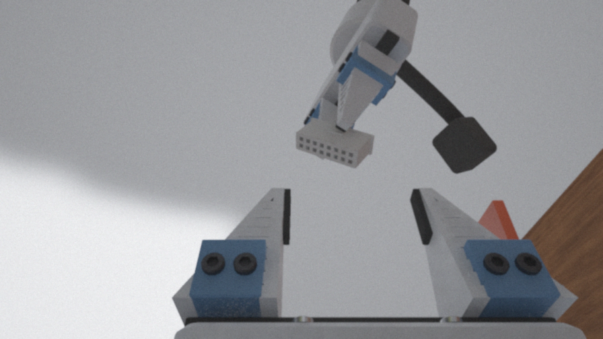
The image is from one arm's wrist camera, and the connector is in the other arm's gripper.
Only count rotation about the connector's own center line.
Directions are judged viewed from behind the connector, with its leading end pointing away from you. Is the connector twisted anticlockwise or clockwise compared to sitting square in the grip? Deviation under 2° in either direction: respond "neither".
clockwise
